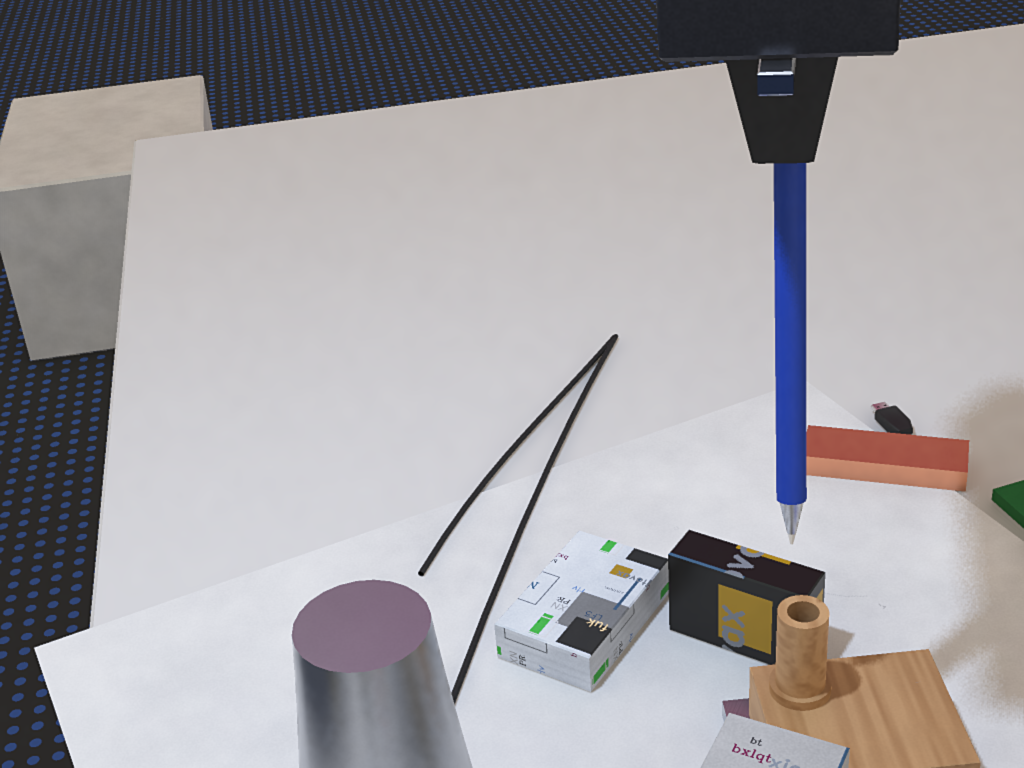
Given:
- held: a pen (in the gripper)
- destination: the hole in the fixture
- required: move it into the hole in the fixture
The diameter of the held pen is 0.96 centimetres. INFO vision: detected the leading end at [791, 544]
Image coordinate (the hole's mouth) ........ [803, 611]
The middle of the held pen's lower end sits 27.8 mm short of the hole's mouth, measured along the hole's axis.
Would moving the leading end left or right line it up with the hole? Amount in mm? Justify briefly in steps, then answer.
Leading end at [791, 544], hole at [803, 611]
Gap along the axis ≈ 27.8 mm
Pushed straight in, it lands at [789, 610]
Its miss has a component of 14.1 px left
Scale that way ≈ 3.07 px/mm
Offset = 14.1 / 3.07 = 4.6 mm
So: right, 4.6 mm
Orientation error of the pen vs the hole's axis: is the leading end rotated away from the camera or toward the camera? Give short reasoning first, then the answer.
If it were straight, the pen would be seen about 52° from end-on
It's seen about 64° from end-on
Its back end leans 64 - 52 = 12° away from the camera, so its leading end points toward the camera
So: toward
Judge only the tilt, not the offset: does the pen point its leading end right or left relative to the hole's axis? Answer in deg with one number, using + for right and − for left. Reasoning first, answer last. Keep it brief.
Leading end at [791, 544]
50 mm back along its center line: [791, 398]
If it were straight, that would be at [796, 413]
The difference has a component of 6.4 px left
At about 3.3 px/mm, that's 6.4 / 3.3 = 1.9 mm
Its back end leans asin(1.9 / 50) = 2° that way, so its leading end points right
So: 2
